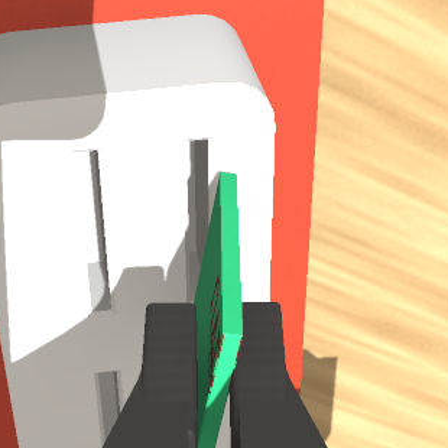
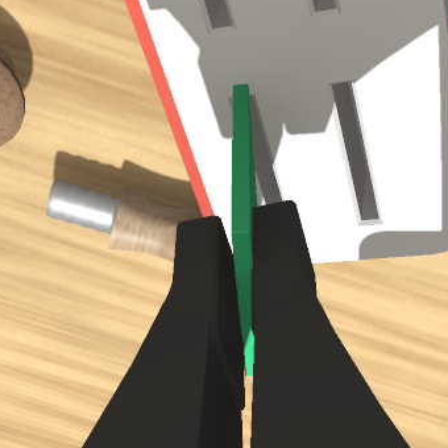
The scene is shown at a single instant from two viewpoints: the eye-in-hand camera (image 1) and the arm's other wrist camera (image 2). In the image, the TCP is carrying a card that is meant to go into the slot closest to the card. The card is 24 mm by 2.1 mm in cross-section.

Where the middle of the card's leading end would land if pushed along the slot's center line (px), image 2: (247, 152)

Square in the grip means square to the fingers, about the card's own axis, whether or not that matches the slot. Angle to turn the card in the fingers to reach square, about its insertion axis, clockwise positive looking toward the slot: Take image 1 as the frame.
-10.0°

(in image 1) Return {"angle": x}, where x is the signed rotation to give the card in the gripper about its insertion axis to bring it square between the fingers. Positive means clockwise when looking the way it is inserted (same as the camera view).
{"angle": -10.0}
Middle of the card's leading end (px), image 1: (212, 250)
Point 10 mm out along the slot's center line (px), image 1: (211, 270)

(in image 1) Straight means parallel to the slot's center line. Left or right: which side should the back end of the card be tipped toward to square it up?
Right

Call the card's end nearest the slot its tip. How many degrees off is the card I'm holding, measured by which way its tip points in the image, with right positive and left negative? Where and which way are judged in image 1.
9.4°
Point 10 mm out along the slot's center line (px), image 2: (252, 213)
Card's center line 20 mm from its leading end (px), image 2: (247, 245)
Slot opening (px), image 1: (199, 227)

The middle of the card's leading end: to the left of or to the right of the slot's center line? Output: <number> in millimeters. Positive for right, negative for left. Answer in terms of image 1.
1

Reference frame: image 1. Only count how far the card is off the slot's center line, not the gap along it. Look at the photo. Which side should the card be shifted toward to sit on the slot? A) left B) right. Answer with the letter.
A

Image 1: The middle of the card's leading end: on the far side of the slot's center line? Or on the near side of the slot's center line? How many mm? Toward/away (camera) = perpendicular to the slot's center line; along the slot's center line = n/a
3 mm to the far side

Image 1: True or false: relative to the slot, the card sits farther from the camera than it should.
True
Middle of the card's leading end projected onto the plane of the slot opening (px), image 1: (211, 246)
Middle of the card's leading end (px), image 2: (246, 156)
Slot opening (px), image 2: (262, 168)

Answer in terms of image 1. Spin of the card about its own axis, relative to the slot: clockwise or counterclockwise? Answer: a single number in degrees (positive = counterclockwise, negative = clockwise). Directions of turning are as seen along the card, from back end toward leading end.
-10.0

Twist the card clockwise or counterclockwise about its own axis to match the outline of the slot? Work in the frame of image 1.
Counterclockwise
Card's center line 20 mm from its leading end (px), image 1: (212, 347)
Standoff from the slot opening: 1 mm
